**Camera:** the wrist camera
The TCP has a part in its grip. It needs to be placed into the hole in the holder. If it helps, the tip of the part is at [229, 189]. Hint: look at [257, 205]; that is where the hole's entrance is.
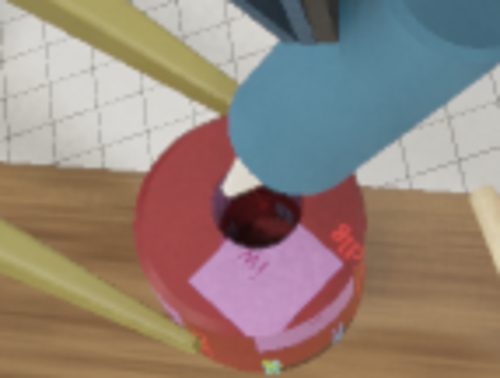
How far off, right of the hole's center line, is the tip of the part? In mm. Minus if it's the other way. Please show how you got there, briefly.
Tip at [229, 189], hole at [257, 205]
Gap along the axis ≈ 9.5 mm
Pushed straight in, it lands at [234, 204]
Its miss has a component of 23.2 px left
Scale that way ≈ 6.64 px/mm
Offset = 23.2 / 6.64 = 3.5 mm
Answer: -3.5

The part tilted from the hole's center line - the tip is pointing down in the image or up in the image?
up

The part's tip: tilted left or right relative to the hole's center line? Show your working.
Tip at [229, 189]
50 mm back along its center line: [322, 103]
If it were straight, that would be at [198, 83]
The difference has a component of 123.3 px right
At about 8.53 px/mm, that's 123.3 / 8.53 = 14.5 mm
Its back end leans asin(14.5 / 50) = 17° that way, so its tip points left
Answer: left
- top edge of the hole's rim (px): [258, 161]
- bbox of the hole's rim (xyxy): [211, 161, 302, 249]
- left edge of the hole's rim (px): [211, 204]
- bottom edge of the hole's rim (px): [255, 249]
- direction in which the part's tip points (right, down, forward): [-0.38, 0.18, 0.91]
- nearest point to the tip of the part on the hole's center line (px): [253, 189]
